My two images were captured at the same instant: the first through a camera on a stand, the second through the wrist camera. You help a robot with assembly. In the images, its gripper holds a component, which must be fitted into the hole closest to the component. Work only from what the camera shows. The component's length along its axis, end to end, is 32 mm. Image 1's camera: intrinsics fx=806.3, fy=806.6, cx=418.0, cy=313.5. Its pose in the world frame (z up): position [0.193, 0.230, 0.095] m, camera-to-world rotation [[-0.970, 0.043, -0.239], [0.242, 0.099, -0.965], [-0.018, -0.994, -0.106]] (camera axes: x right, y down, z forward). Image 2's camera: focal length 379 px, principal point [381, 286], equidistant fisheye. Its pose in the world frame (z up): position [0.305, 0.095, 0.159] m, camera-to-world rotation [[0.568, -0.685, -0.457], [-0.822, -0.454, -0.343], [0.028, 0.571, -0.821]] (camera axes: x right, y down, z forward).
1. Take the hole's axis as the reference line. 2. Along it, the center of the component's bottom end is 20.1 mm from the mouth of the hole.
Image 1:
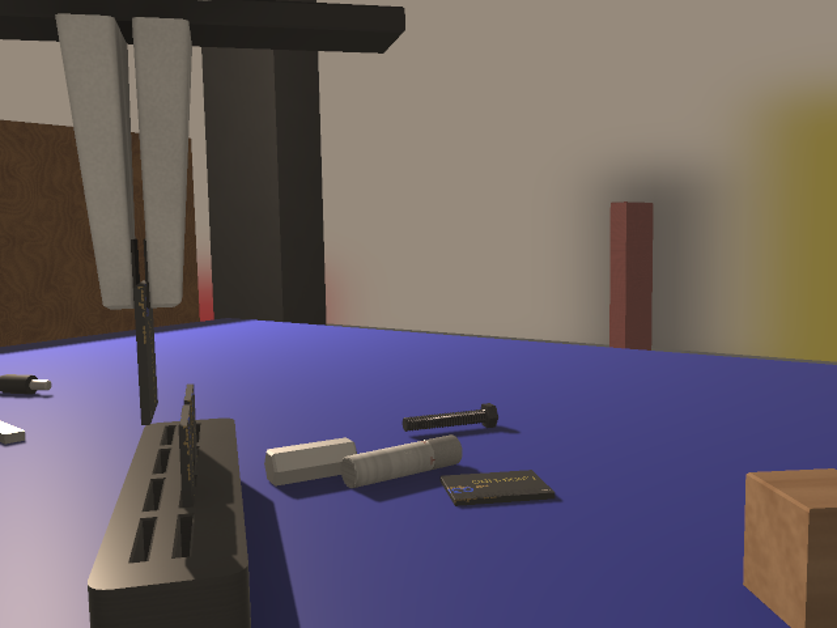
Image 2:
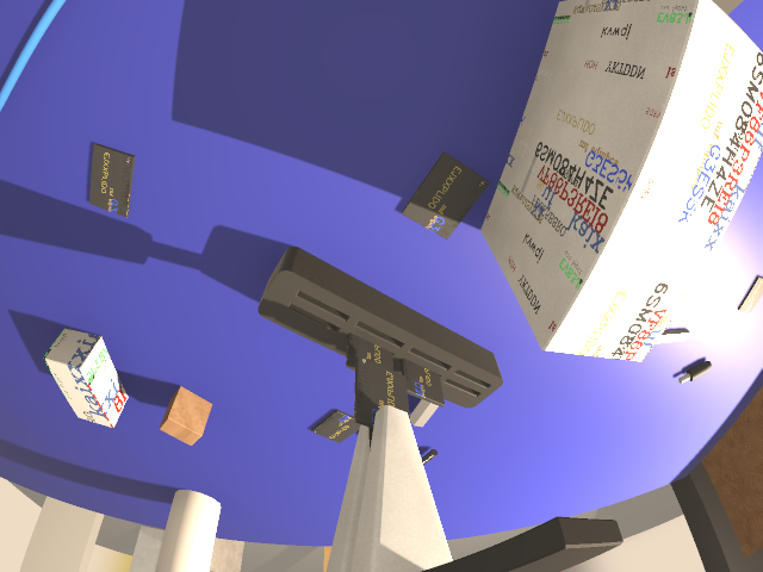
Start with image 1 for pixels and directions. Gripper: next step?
It's lined up and straight, so guide it straight in.
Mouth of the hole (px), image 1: [154, 493]
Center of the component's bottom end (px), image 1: [150, 413]
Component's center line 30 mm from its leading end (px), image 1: [143, 291]
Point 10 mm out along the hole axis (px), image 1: [152, 454]
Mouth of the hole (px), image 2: [380, 335]
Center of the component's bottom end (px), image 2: [381, 367]
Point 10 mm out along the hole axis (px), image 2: [380, 350]
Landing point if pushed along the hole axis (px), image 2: [380, 335]
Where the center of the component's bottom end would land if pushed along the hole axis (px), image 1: [154, 493]

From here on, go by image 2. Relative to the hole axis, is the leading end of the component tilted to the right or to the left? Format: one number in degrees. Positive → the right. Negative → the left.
0
